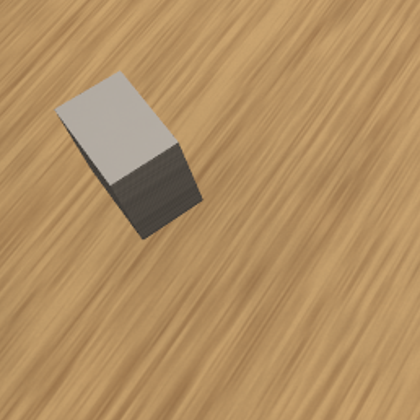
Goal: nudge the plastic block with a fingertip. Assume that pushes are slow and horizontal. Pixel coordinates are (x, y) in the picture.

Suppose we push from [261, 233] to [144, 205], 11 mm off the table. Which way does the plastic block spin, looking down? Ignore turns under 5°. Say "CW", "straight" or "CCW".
CW
